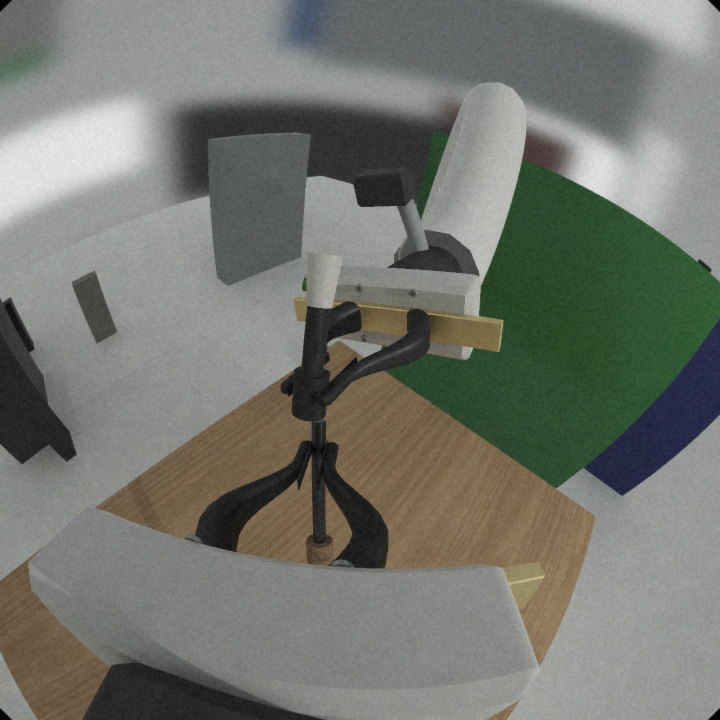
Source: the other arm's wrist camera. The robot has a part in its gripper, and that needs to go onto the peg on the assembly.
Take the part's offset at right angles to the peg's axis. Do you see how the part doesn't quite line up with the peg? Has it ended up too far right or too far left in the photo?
It's ended up too far left.
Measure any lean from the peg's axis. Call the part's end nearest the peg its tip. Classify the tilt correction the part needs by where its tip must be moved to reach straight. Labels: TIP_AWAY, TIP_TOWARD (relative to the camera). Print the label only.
TIP_TOWARD
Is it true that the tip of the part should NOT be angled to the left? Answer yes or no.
yes
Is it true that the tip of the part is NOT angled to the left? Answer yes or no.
no
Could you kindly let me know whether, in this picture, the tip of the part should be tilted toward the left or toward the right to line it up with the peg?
The tip should be tilted toward the right.
